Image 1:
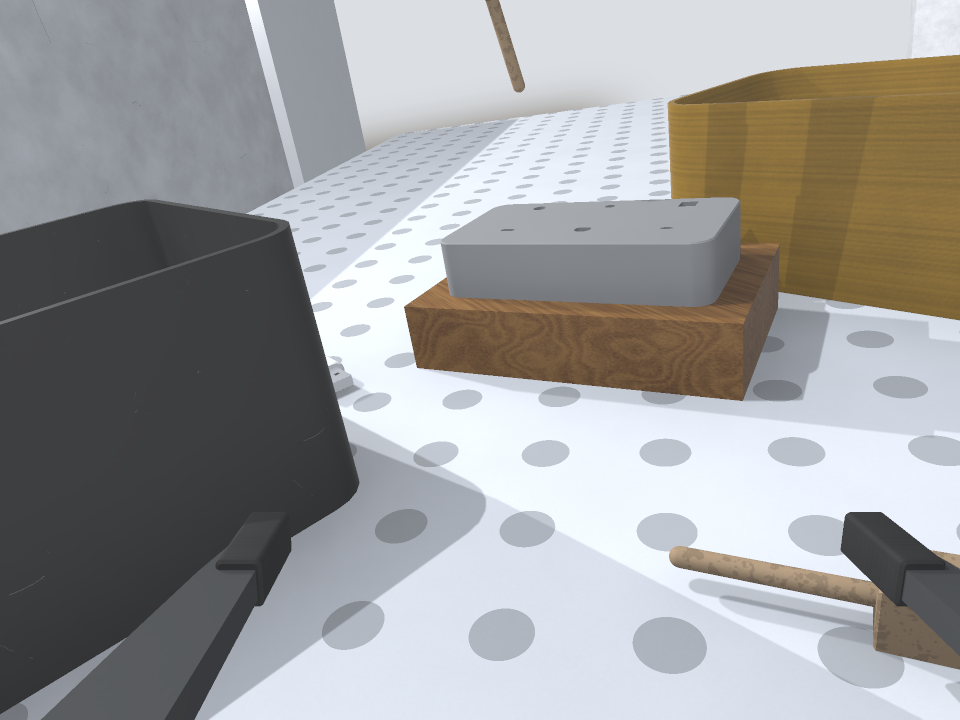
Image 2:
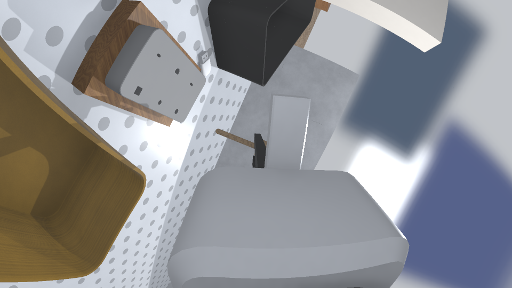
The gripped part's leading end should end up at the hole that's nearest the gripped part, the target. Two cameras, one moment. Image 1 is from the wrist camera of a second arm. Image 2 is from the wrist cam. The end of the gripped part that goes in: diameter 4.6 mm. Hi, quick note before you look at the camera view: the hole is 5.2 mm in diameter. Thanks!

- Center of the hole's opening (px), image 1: [539, 208]
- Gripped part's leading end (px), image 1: [520, 92]
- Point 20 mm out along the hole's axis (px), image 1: [533, 158]
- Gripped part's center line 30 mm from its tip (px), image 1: [494, 8]
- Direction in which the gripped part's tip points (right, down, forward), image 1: [0.34, 0.85, 0.41]
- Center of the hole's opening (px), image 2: [176, 111]
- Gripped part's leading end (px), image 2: [215, 130]
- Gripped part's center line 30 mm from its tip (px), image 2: [247, 143]
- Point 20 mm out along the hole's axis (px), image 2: [192, 119]
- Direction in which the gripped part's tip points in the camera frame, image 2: [-0.93, -0.37, 0.04]
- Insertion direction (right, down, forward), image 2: [-0.87, -0.45, 0.20]
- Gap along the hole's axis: 44.9 mm
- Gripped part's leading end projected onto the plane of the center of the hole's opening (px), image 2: [177, 110]
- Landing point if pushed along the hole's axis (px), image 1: [535, 209]
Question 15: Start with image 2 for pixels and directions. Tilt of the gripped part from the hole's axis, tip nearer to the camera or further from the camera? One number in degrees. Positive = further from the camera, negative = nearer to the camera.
-9.3
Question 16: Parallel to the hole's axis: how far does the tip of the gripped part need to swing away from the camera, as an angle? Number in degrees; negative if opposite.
9.3
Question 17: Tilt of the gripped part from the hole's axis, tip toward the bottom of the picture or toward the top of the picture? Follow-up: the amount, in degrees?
Down, 5.7 degrees
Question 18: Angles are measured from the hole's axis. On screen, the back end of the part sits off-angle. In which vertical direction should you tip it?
Down
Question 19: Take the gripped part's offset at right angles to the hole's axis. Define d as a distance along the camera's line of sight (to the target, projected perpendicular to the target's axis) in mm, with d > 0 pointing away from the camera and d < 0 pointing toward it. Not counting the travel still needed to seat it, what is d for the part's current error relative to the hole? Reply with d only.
1.4
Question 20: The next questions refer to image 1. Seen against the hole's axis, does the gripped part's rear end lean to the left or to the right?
Left
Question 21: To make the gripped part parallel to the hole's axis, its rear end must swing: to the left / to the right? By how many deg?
Right, 10.9 degrees
